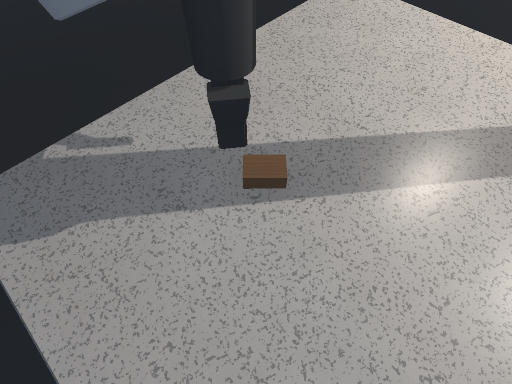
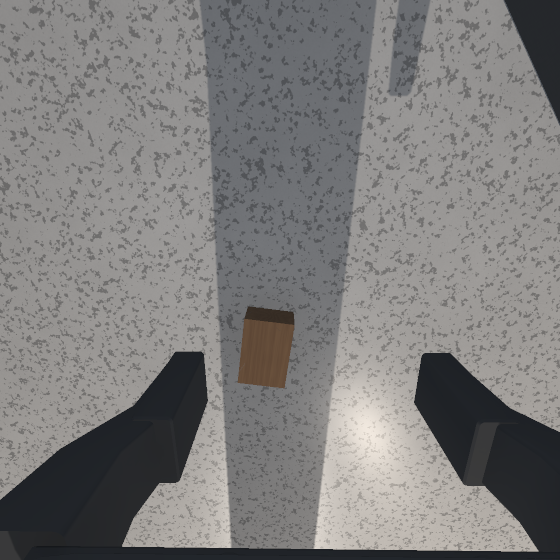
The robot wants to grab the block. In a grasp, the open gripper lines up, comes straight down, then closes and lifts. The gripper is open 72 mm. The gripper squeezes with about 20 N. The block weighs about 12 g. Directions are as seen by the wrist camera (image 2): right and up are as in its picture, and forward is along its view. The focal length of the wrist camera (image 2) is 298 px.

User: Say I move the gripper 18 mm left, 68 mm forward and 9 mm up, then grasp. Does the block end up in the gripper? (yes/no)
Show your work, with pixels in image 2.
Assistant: Open fingertips: (204, 323) and (330, 324)
Their height above the table: 13 mm
Way in: clear.
The fingers overlap it by 5 mm from their tips.
Width at the pads: 28 mm
Once gripped, the pads press on it head-on.
Weight: about 12 g
Center of mass: (266, 346), 16 mm horizontally from the middle of where it's gripped
The pads can hold that.
Answer: yes

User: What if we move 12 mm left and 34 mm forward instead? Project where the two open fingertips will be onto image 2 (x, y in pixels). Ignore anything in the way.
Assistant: (198, 353) and (357, 354)
